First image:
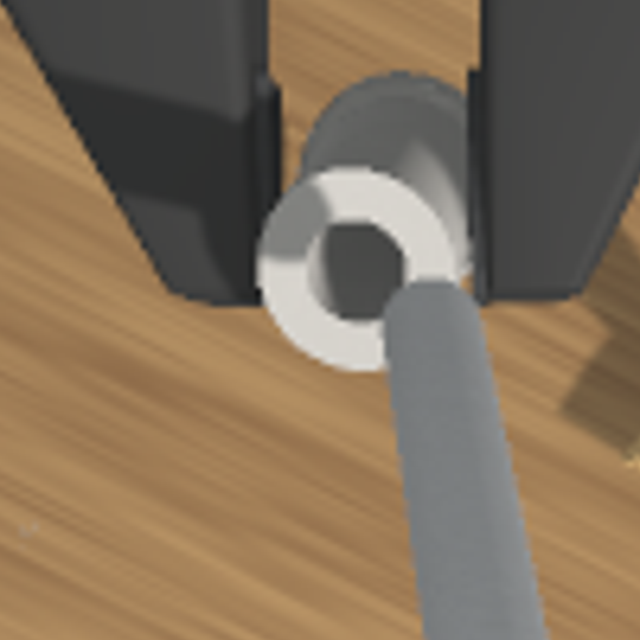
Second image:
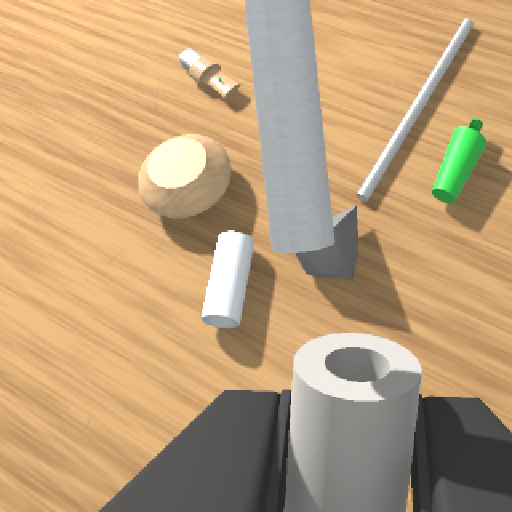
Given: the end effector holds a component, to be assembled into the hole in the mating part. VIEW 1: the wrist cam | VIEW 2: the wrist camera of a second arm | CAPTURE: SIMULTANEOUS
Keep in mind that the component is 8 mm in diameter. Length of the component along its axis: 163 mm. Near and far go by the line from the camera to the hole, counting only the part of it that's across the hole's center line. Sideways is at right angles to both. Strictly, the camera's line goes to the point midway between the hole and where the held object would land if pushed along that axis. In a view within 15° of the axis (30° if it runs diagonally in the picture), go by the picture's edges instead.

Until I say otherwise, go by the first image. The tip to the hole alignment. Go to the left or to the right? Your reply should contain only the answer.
Left

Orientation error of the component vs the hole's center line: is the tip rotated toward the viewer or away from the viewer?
Toward

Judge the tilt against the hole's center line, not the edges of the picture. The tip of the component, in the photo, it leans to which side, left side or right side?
left

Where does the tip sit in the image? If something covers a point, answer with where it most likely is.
(431, 326)

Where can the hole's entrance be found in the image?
(356, 271)

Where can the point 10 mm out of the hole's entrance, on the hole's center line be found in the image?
(339, 303)

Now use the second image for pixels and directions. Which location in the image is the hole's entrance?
(357, 363)

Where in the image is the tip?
(303, 245)

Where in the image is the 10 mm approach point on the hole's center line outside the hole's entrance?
(363, 292)

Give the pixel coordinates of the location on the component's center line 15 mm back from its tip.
(290, 126)

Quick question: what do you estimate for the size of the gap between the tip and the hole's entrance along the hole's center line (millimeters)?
15.6 mm

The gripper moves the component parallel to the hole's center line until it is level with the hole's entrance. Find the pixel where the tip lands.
(296, 358)

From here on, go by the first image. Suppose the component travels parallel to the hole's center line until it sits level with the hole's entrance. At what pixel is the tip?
(452, 275)

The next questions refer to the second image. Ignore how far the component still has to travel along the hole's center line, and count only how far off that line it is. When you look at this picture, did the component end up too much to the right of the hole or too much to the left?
left

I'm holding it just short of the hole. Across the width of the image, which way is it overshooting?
To the left.
